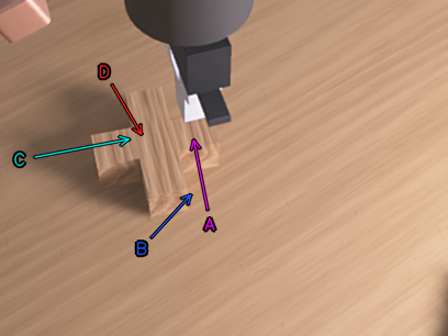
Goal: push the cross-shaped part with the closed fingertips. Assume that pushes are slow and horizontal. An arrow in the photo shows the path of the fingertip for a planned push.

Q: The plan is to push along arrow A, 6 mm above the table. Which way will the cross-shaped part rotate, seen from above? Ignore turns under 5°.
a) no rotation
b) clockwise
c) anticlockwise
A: c
